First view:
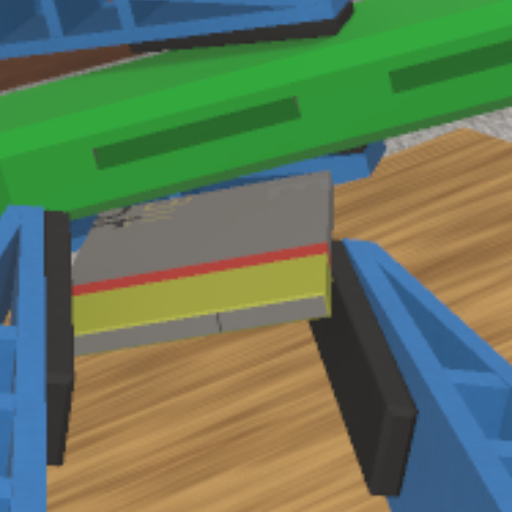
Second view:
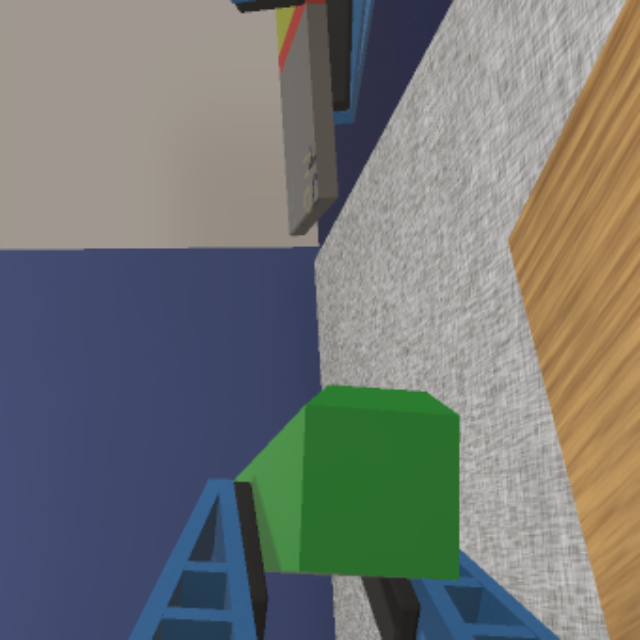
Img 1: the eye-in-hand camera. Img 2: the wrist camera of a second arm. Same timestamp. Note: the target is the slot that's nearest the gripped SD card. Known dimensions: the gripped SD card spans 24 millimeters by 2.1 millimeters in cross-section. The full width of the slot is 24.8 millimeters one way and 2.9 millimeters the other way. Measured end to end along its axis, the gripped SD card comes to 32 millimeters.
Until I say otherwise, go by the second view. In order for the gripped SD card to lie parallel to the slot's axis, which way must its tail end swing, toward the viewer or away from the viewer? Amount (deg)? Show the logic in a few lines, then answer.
Leading end at (311,219)
20 mm back along its center line: (300,50)
If it were straight, that would be at (317,63)
The difference has a component of 16.2 px toward the viewer
At about 4.31 px/mm, that's 16.2 / 4.31 = 3.8 mm
Its tail end leans asin(3.8 / 20) = 11° that way, so its leading end points away from the viewer
So: away, 11°
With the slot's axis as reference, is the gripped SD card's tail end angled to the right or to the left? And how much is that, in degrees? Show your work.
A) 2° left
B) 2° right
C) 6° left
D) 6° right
Leading end at (311,219)
20 mm back along its center line: (300,50)
If it were straight, that would be at (317,63)
The difference has a component of 16.7 px to the left
At about 8.43 px/mm, that's 16.7 / 8.43 = 2.0 mm
Its tail end leans asin(2.0 / 20) = 6° that way, so its leading end points to the right
So: C
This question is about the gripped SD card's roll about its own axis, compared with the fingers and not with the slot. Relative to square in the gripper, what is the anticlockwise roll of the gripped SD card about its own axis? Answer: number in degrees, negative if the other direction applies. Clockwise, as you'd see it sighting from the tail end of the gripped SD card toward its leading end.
+21
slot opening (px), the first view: (196,133)
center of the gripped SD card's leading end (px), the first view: (214,200)
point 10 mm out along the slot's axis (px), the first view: (205,165)
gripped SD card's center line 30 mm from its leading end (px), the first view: (182,319)
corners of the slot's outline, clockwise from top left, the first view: (91,148), (296,95), (301,117), (98,170)
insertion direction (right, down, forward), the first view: [-0.03, -0.30, 0.95]
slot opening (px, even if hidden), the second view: (320,424)
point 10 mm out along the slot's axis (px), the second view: (323,336)
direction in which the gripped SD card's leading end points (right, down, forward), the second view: [0.06, 1.00, -0.05]
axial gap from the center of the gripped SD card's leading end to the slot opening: 23.9 mm
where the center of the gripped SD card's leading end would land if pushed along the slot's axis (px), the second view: (303,423)
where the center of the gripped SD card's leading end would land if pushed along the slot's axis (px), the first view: (192,118)
